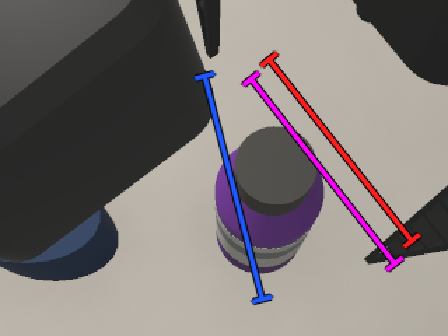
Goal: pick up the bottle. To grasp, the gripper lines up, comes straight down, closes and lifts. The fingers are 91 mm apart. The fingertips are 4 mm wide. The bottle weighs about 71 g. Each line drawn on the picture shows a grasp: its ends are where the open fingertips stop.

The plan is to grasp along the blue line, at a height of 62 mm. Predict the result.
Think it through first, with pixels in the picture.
Open fingertips: (204, 76) and (262, 299)
Way in: clear.
The fingers overlap it by 23 mm from their tips.
They meet a corner or a slope.
That's too steep for friction to hold.
Answer: It slips out as the fingers close.
